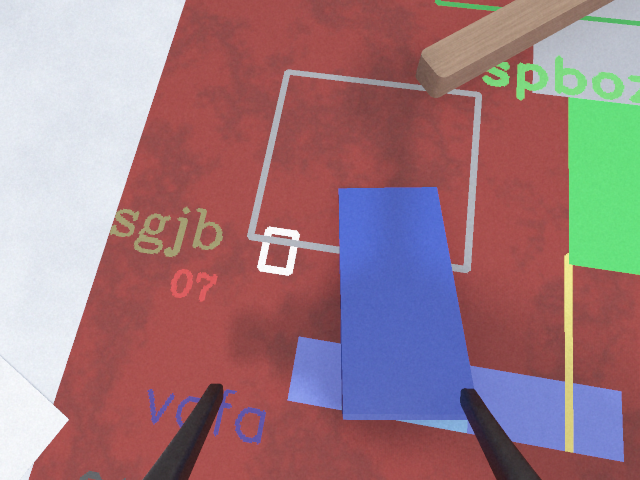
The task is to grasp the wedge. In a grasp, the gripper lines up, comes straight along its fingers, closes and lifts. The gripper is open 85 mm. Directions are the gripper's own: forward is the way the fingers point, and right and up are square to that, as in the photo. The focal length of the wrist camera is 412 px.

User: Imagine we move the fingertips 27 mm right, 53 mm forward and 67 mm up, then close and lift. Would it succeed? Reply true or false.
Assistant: false

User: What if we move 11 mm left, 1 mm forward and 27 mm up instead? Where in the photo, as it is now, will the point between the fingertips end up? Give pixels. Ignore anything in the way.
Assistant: (310, 322)

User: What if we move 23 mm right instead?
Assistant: (404, 395)

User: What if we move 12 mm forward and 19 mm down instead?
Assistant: (339, 418)

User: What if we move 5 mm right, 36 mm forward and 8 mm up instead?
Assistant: (351, 329)

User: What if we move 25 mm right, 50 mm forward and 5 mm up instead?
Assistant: (391, 323)

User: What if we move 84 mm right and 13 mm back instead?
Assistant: (603, 422)
